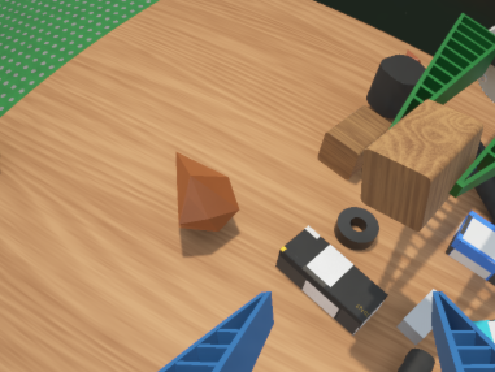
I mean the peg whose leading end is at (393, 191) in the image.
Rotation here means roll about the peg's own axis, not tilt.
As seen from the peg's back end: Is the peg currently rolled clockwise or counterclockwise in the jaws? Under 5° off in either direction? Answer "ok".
Clockwise
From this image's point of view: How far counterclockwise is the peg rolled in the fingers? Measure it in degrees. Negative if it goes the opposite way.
15
